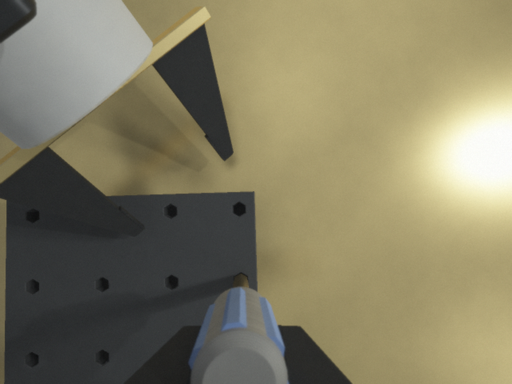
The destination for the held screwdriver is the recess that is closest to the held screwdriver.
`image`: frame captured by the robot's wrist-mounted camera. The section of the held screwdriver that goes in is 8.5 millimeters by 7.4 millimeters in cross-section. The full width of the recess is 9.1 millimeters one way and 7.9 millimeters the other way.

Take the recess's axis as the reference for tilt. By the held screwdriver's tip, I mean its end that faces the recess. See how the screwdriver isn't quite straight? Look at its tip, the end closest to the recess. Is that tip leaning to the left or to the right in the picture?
Left
